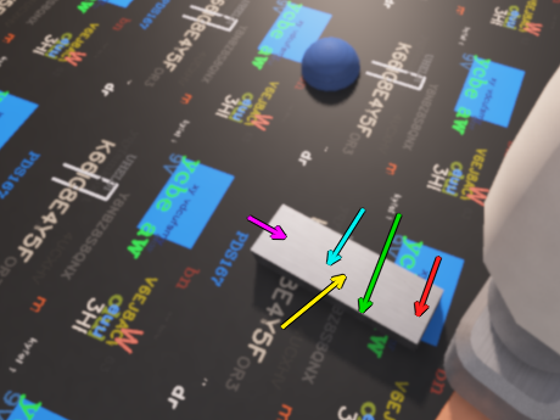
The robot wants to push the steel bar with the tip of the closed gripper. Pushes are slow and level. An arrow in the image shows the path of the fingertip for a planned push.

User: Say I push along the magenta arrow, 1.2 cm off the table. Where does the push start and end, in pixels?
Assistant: From (249, 217) to (283, 236)

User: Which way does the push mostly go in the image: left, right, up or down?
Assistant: right

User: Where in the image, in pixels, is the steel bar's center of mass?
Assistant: (346, 275)

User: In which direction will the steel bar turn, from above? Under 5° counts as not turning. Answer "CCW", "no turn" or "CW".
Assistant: no turn
